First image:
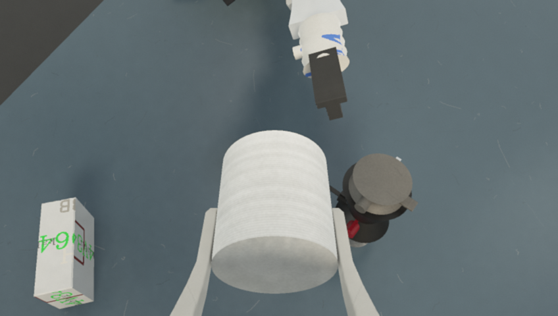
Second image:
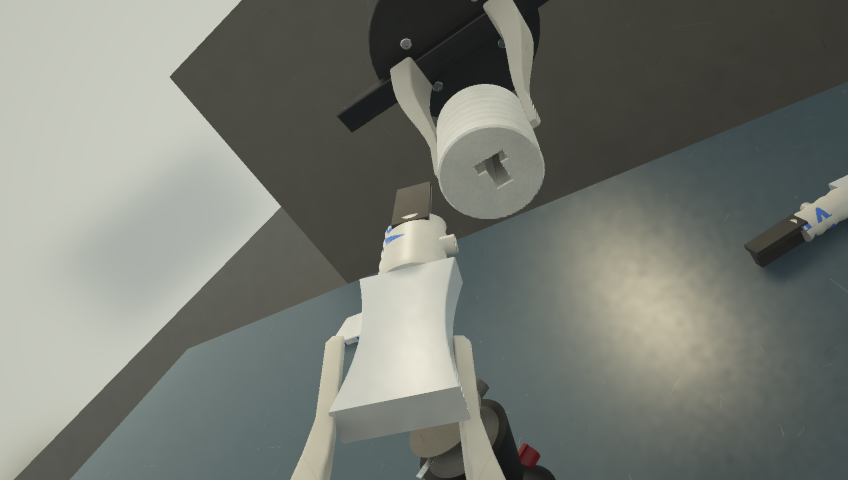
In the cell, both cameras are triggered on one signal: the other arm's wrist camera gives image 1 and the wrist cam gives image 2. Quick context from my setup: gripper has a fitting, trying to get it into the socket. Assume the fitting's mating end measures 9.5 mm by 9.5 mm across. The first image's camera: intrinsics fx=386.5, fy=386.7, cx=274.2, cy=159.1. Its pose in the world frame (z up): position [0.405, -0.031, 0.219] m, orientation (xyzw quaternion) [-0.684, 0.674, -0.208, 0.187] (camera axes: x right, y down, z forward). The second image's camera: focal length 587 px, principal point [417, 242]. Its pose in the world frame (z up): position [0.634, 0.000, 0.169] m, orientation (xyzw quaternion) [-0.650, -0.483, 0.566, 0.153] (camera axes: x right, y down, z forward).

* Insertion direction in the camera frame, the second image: [0.02, -0.57, 0.82]
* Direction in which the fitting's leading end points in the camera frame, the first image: [0.04, 0.81, -0.58]
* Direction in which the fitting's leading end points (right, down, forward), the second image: [0.04, -0.47, 0.88]
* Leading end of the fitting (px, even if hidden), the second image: [418, 199]
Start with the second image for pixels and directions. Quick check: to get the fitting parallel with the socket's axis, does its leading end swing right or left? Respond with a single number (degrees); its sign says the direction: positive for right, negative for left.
-1
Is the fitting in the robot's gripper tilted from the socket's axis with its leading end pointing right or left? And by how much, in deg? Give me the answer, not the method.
Right, 1°
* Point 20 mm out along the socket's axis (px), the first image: [268, 121]
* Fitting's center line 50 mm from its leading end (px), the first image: [316, 13]
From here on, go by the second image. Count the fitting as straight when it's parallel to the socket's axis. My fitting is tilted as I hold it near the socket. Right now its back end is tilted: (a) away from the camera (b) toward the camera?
b
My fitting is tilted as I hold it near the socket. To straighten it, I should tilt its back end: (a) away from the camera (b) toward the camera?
a
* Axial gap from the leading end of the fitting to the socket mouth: 13 mm
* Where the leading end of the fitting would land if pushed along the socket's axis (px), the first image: [338, 140]
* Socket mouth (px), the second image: [496, 171]
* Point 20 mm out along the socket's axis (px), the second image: [503, 206]
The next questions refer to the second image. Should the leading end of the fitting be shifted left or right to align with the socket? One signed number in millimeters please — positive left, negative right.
-23
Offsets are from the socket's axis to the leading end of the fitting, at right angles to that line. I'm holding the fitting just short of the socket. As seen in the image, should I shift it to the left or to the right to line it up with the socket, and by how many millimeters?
To the right, 23 mm
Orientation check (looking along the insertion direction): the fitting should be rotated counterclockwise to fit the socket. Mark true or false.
True
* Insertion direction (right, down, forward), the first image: [0.00, 0.75, -0.66]
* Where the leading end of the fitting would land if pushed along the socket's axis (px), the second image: [418, 177]
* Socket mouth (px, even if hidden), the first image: [268, 165]
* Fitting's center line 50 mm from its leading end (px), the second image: [409, 298]
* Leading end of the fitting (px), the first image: [333, 109]
